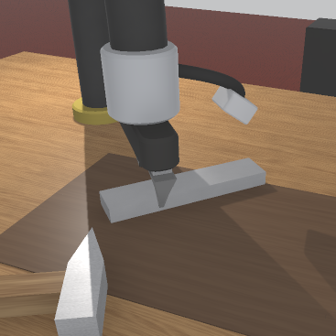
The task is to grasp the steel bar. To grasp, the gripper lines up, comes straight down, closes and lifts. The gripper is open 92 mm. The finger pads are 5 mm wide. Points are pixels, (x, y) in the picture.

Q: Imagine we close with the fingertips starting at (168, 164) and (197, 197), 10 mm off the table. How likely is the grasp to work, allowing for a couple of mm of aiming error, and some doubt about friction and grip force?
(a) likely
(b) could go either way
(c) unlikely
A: a
